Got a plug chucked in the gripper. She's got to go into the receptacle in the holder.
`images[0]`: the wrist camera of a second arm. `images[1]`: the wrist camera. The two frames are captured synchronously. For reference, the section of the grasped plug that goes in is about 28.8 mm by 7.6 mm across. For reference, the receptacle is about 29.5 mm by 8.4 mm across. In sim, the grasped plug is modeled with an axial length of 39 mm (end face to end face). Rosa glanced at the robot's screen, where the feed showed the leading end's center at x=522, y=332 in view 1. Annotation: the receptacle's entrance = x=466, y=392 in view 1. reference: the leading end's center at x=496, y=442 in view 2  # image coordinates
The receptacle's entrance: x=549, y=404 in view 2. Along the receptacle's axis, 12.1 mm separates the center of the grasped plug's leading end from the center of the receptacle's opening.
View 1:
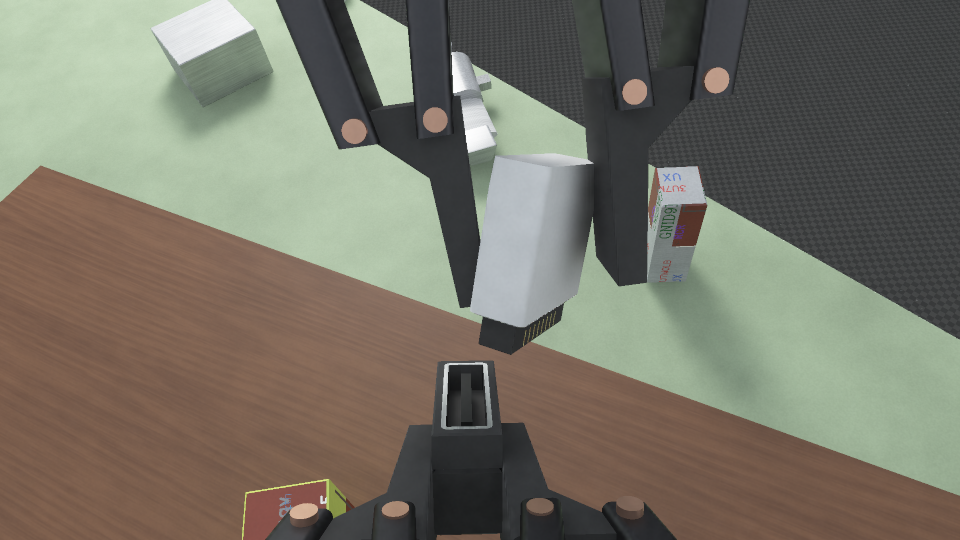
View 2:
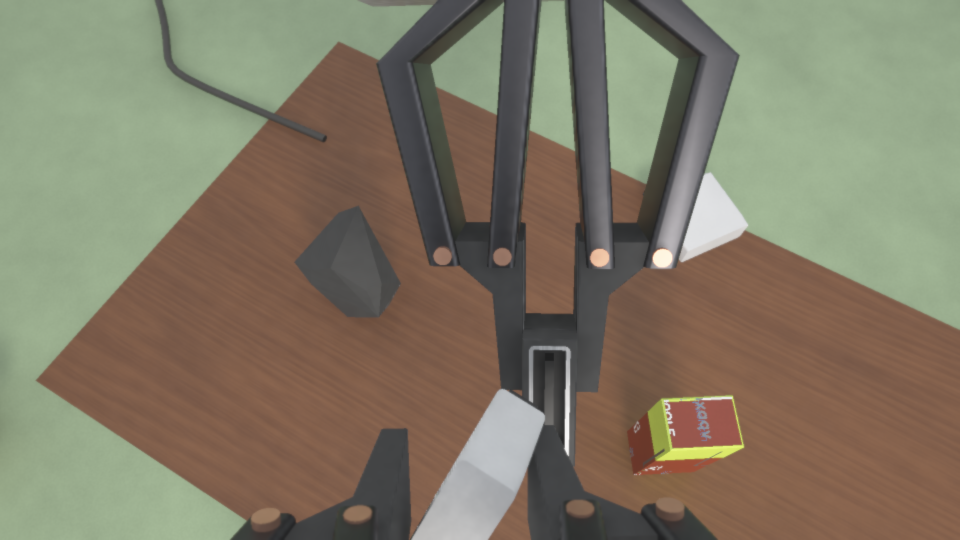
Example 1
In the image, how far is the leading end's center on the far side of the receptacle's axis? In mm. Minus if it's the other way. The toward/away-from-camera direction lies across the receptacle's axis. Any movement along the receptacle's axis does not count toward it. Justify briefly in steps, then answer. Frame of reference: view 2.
View 2: leading end at x=496, y=442, receptacle at x=549, y=404
View 1: leading end at x=522, y=332, receptacle at x=466, y=392
Let g be the gap along the axis, d the offset away from view 2's camera, and s the offset to the right in view 2
s ≈ -12.4 mm
In view 2 it looks 9.3 mm out along the axis: 0.41 g + 0.91 d + 0.08 s = 9.3
In view 1 it looks 13.0 mm out along the axis: 0.89 g + 0.45 d + 0.03 s = 13.0
Solving: g = 12.1 mm, d = 5.9 mm
Final answer: 5.9

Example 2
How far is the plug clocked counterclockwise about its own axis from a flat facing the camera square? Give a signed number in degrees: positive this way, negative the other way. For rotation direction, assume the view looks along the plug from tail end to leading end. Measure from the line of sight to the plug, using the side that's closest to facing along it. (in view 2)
-5

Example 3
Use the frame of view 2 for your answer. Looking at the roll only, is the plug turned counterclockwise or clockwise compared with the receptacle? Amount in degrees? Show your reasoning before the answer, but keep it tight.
Across its leading end, its midline runs from x=482, y=434 to x=509, y=451
Matched to the receptacle, that would run from x=480, y=440 to x=511, y=444
So it's rolled about 29° clockwise
Final answer: Clockwise, 29 deg

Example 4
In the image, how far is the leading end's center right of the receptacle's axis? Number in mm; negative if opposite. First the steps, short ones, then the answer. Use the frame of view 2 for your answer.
Leading end at x=496, y=442, receptacle at x=549, y=404
Gap along the axis ≈ 12.1 mm
Pushed straight in, it lands at x=499, y=420
Its miss has a component of 47.9 px left
Scale that way ≈ 3.88 px/mm
Offset = 47.9 / 3.88 = 12.3 mm
Final answer: -12.3

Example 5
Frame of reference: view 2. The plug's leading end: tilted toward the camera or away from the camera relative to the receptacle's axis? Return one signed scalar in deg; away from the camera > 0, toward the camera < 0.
-1

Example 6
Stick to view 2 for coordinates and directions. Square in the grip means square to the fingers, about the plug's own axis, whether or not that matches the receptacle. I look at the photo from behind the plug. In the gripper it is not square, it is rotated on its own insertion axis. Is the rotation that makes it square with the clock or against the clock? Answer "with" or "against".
against

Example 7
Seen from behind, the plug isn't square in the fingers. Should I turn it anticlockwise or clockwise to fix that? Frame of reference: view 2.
anticlockwise

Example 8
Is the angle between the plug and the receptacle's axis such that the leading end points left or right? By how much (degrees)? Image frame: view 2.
Right, 9 deg
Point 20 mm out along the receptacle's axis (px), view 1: x=464, y=306
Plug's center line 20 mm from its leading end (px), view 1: x=537, y=245
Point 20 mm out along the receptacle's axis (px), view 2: x=549, y=441
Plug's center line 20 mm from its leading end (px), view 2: x=474, y=487
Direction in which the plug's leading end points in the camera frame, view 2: [0.25, -0.23, 0.94]
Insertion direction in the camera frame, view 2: [0.10, -0.22, 0.97]
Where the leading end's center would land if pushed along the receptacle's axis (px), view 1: x=521, y=381

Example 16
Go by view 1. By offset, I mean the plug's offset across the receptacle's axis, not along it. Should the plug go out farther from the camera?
No

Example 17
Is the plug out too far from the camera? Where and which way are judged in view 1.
Yes
